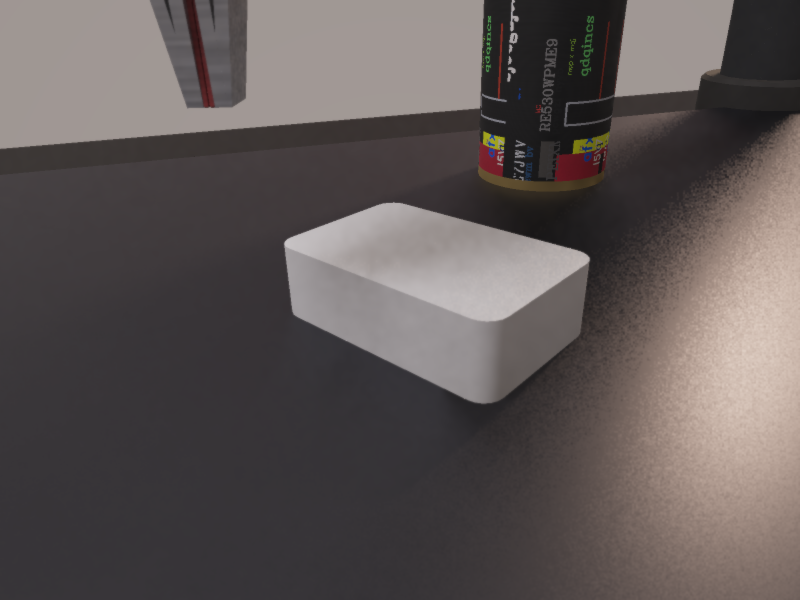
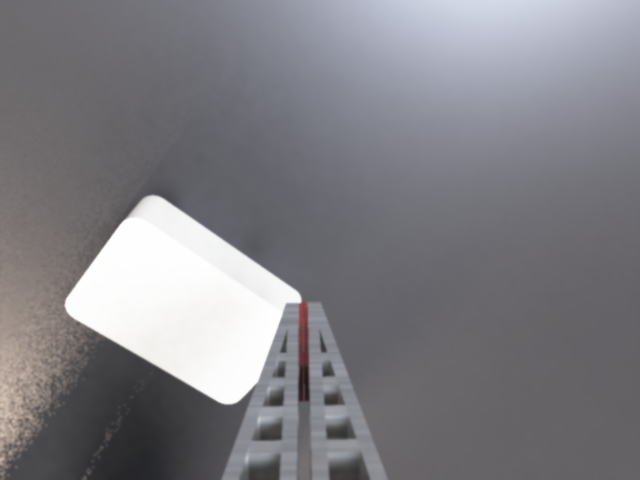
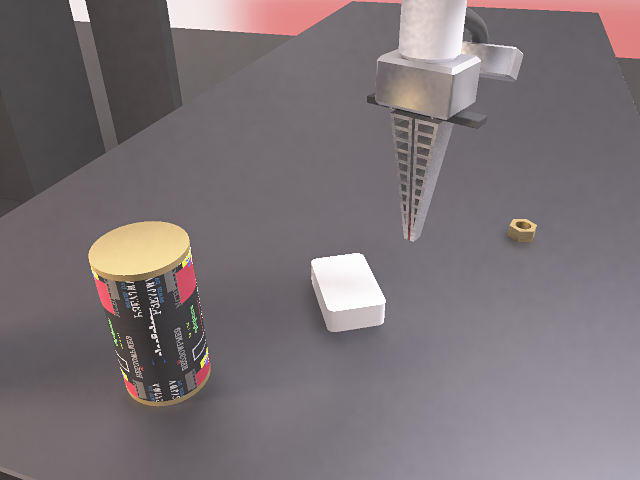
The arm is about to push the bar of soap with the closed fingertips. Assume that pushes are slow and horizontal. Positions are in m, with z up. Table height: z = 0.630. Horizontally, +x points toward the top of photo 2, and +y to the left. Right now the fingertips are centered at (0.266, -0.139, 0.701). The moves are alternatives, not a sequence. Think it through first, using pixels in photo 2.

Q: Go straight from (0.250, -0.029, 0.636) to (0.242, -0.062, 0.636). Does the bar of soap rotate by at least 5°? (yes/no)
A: Center of mass: (191, 303)
Path: (30, 266) to (116, 281)
The line of the push goes through the center of mass.
That leaves almost no lever to turn it.
Answer: no

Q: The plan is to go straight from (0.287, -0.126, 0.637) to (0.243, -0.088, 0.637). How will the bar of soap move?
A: Center of mass: (191, 303)
Path: (266, 174) to (180, 280)
Looking along the push, its line passes 0.009 m right of the center of mass.
Pushing on the right turns it counterclockwise.
Answer: It slides, and turns counterclockwise by about 25° (seen from above).
